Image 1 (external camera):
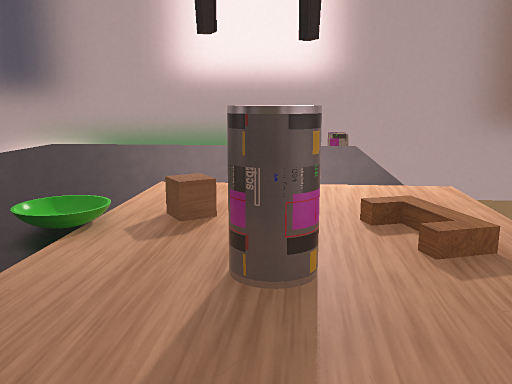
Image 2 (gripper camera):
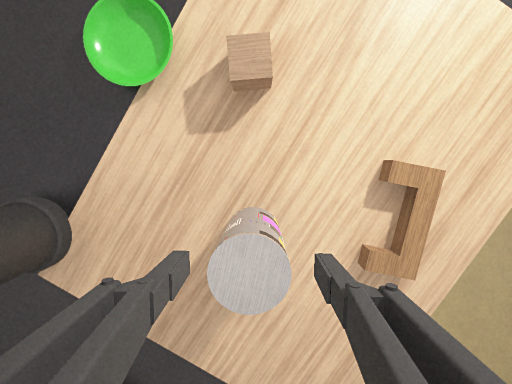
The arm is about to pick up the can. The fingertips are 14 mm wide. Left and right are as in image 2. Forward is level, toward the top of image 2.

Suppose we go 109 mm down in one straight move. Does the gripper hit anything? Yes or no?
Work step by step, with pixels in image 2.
Path of the gripper's tip: (251, 263) to (255, 221)
Height above the table: 172 mm to 63 mm
Nothing is in the way.
Answer: No
